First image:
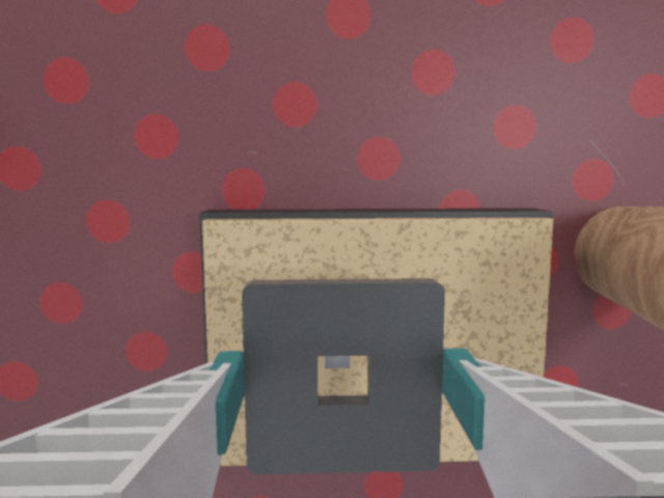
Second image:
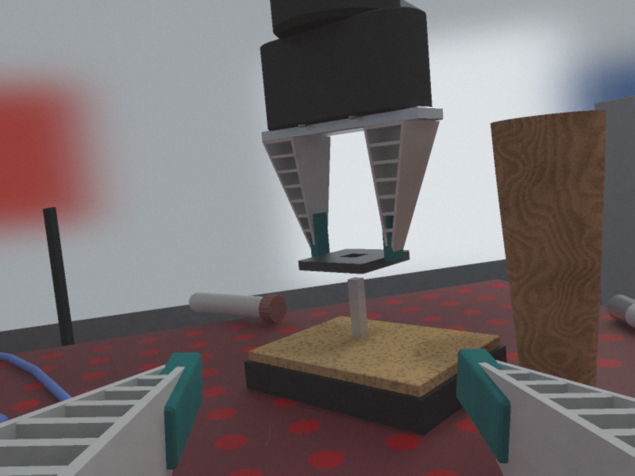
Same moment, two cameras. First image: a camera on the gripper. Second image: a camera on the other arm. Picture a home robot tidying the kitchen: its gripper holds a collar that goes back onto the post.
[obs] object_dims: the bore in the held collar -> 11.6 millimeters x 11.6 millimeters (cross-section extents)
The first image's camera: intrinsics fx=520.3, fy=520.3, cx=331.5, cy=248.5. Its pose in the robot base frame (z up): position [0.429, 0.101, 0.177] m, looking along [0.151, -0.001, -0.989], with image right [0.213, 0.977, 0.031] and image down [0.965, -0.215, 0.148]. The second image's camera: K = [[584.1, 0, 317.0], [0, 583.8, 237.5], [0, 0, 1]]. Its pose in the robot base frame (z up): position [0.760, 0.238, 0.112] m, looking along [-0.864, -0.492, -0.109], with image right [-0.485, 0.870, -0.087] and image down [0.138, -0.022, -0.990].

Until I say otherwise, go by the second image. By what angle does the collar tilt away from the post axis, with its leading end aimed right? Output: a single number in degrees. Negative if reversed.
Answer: 0.0
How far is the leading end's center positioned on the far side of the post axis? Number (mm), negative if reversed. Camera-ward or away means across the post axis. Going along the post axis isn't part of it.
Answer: -1.3
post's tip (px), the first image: x=337, y=356
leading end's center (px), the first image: x=342, y=371
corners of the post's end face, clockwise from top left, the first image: x=324, y=344, x=350, y=343, x=350, y=368, x=324, y=368
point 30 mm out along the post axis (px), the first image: x=344, y=411
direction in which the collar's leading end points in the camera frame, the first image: [-0.03, -0.15, 0.99]
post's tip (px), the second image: x=355, y=278
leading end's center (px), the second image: x=354, y=264
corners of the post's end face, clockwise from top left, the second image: x=347, y=279, x=354, y=277, x=363, y=277, x=356, y=280
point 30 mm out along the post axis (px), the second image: x=351, y=224
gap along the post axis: 7.9 mm
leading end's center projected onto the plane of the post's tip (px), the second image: x=355, y=279
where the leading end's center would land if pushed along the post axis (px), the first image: x=341, y=359
